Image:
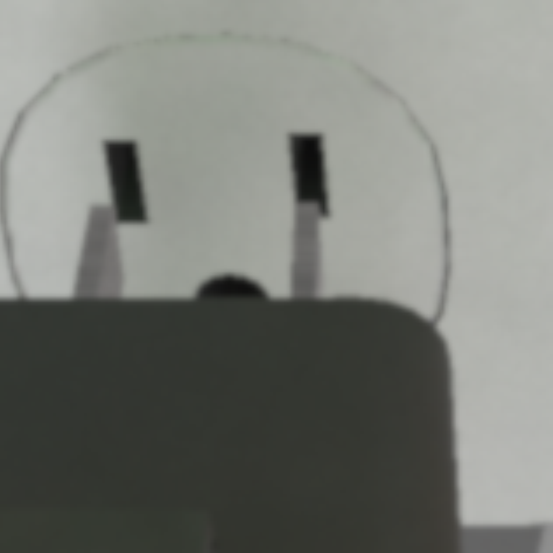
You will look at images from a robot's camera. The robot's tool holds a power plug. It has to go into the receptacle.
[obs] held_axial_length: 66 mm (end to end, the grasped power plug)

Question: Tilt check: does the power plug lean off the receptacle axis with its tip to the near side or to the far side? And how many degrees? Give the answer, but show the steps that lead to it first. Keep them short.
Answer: Tip at (214, 298)
10 mm back along its center line: (201, 420)
If it were straight, that would be at (200, 412)
The difference has a component of 8.3 px to the far side
At about 12.62 px/mm, that's 8.3 / 12.62 = 0.7 mm
Its tail end leans asin(0.7 / 10) = 4° that way, so its tip points to the near side
Answer: Near side, 4°
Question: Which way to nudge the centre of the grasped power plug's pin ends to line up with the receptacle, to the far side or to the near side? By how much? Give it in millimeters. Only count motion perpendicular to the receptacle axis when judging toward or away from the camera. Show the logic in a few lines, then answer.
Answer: Tip at (214, 298), receptacle at (224, 239)
Gap along the axis ≈ 9.4 mm
Pushed straight in, it lands at (225, 206)
Its miss has a component of 32.8 px to the near side
Scale that way ≈ 11.47 px/mm
Offset = 32.8 / 11.47 = 2.9 mm
Answer: Far side, 2.9 mm
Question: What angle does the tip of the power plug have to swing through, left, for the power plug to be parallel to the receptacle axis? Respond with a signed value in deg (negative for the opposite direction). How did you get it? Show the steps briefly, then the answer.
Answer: Tip at (214, 298)
10 mm back along its center line: (201, 420)
If it were straight, that would be at (200, 412)
The difference has a component of 1.9 px right
At about 16.9 px/mm, that's 1.9 / 16.9 = 0.1 mm
Its tail end leans asin(0.1 / 10) = 1° that way, so its tip points left
Answer: -1
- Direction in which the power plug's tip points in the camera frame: [0.06, -0.50, 0.86]
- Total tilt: 4°
